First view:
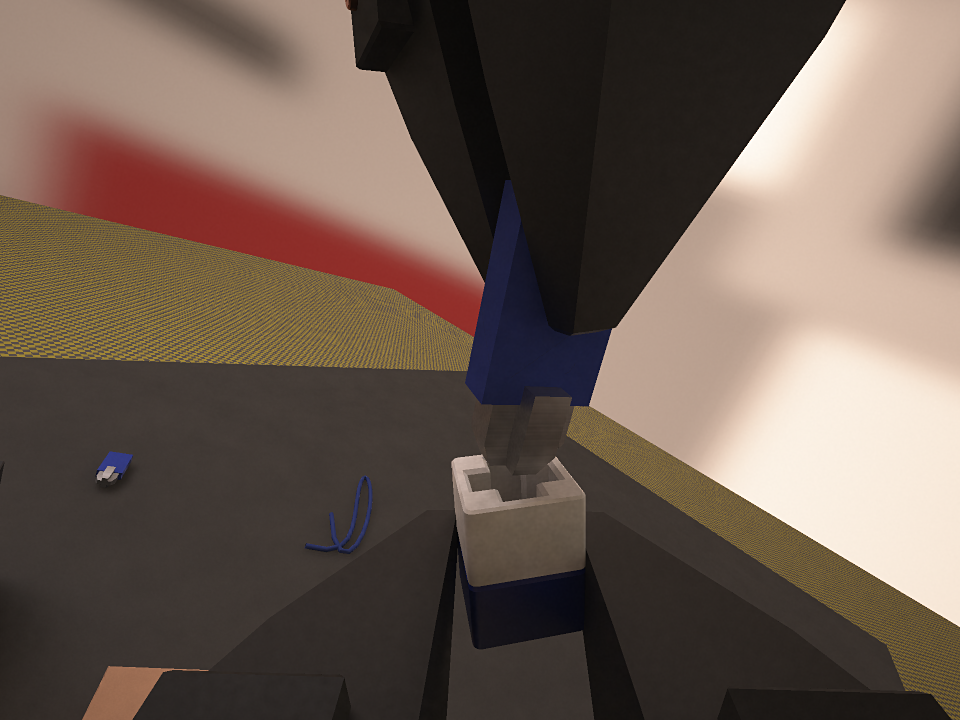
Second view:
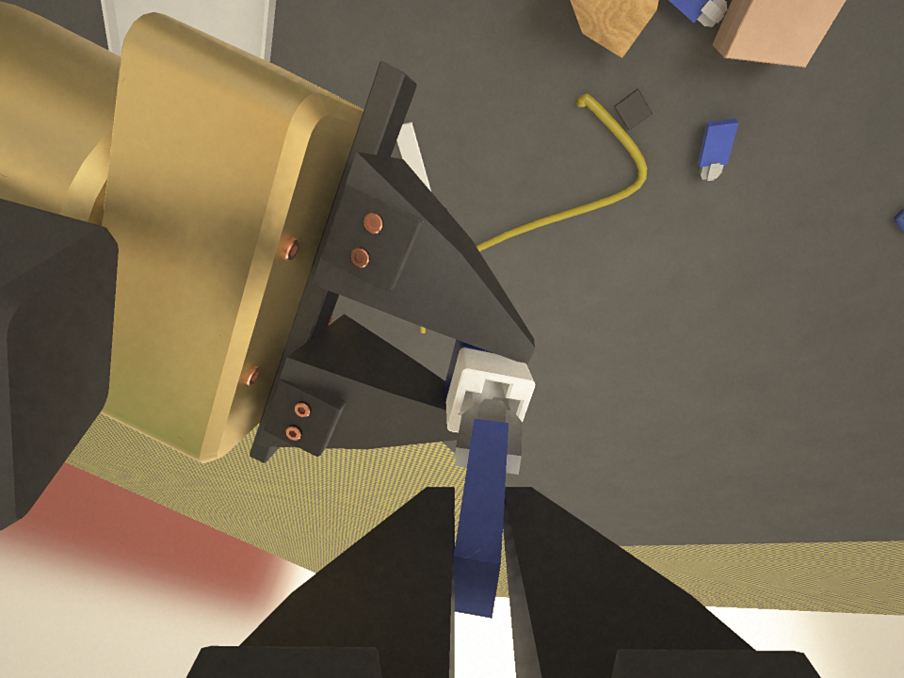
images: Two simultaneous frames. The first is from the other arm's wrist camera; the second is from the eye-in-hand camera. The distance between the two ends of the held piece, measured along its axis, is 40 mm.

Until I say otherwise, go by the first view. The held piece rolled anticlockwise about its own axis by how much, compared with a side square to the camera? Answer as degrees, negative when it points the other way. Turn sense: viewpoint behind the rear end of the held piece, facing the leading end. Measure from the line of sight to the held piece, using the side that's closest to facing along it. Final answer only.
+32
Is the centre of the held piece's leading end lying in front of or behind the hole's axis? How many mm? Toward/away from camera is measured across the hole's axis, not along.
0.0 mm
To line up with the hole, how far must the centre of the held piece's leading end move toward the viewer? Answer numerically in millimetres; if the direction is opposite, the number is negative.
0.0
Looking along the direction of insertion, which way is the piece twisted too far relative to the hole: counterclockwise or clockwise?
counterclockwise
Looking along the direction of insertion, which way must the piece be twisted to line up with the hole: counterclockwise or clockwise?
clockwise
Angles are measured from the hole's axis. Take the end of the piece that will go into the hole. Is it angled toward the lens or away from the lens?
Away from the lens
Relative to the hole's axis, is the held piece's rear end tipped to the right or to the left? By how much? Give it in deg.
Right, 14°
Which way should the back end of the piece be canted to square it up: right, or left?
It should be canted left.
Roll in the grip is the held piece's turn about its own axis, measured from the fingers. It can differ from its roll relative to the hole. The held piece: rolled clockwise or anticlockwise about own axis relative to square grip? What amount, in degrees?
Clockwise, 2°
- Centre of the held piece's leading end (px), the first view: (511, 457)
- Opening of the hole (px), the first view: (512, 474)
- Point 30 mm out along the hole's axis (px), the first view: (504, 286)
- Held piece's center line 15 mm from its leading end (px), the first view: (533, 371)
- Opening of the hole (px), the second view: (490, 407)
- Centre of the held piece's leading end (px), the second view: (492, 414)
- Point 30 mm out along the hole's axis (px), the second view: (510, 498)
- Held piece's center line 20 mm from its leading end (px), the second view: (484, 484)
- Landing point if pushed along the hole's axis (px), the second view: (490, 407)
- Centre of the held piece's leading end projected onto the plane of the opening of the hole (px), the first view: (512, 474)
